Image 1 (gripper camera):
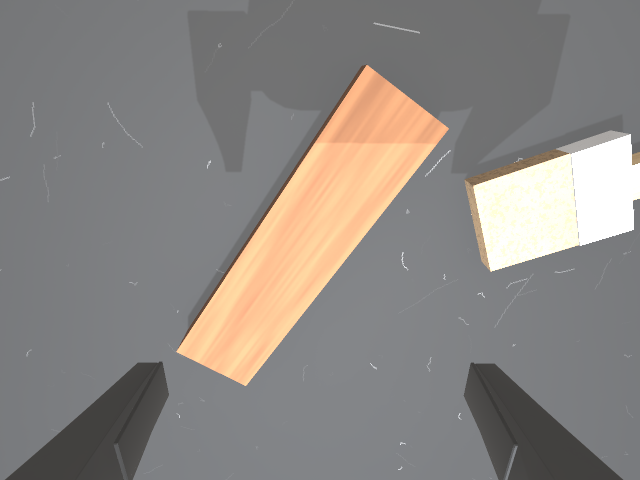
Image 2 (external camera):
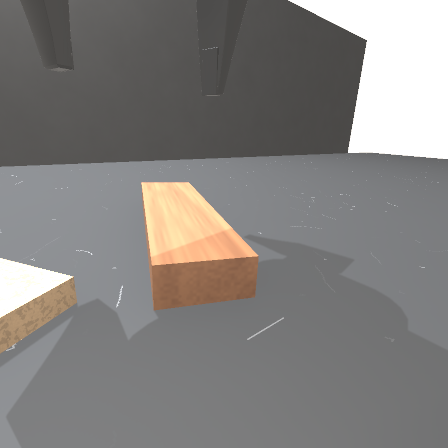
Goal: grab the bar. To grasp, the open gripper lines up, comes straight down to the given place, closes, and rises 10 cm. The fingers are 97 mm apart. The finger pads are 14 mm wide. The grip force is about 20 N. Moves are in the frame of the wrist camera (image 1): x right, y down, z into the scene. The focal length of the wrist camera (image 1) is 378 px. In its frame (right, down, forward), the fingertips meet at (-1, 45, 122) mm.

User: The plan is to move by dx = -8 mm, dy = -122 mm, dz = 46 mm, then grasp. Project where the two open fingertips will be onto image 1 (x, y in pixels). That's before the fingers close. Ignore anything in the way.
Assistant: (188, 64) and (407, 66)

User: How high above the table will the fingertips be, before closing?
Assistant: 3 mm

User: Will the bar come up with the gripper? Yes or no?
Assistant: No
